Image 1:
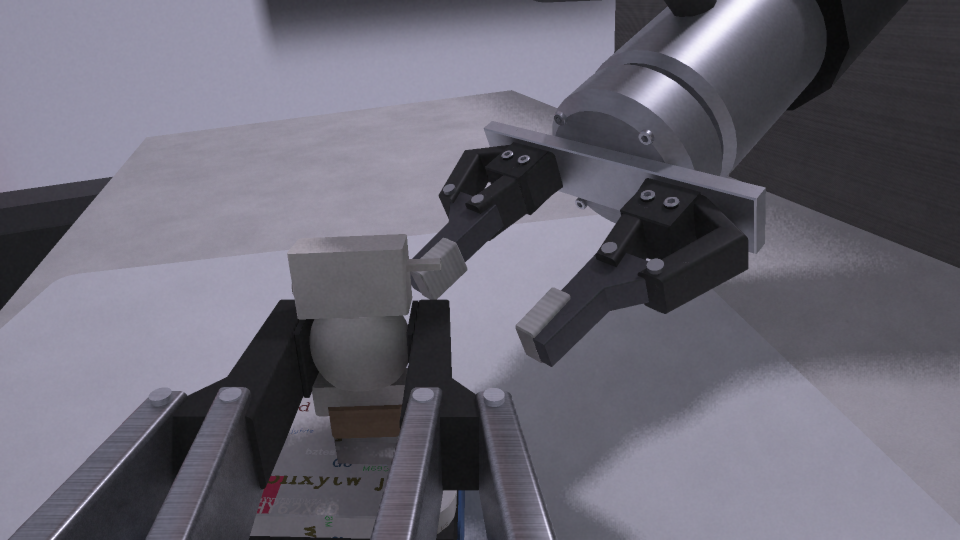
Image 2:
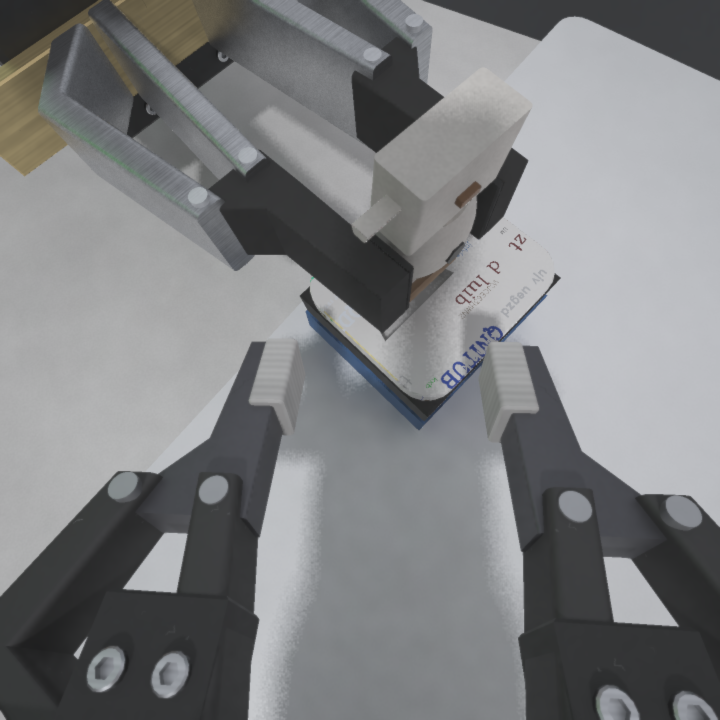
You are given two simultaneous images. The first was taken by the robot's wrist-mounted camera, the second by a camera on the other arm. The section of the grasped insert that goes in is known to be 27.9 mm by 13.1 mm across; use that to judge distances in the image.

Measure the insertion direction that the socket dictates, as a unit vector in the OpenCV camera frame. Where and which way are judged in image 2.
[0.08, 0.24, 0.97]
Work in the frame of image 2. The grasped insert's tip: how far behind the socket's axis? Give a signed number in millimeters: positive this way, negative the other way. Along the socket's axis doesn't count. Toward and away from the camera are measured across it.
1.8
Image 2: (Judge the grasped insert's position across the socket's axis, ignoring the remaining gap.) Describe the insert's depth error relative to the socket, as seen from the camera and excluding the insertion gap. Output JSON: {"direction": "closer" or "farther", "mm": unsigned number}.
{"direction": "farther", "mm": 1.8}
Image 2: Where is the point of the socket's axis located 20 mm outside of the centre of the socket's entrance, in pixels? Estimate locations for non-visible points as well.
(403, 260)
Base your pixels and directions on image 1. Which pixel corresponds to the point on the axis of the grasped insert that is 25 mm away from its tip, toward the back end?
(361, 348)
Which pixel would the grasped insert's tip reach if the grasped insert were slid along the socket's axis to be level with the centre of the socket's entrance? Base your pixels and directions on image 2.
(408, 285)
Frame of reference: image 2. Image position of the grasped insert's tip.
(409, 275)
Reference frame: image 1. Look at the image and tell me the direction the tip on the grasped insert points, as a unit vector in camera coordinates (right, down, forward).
[0.05, 0.93, 0.37]
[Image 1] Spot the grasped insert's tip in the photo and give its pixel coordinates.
(371, 424)
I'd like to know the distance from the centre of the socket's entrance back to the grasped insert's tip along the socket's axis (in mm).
7.2
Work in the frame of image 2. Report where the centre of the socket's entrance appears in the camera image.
(401, 290)
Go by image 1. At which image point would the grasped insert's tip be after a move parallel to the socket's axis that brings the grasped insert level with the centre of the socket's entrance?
(372, 443)
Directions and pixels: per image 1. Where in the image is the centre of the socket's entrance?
(380, 444)
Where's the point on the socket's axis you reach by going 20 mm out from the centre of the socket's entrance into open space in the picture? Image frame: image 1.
(378, 389)
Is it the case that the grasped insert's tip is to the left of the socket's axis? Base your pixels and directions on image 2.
no
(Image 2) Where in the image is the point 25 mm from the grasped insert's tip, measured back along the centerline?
(423, 230)
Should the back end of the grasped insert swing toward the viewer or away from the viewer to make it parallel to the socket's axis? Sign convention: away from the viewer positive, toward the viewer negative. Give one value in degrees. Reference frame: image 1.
-5
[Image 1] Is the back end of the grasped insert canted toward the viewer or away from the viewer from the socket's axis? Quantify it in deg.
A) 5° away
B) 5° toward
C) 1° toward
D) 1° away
A
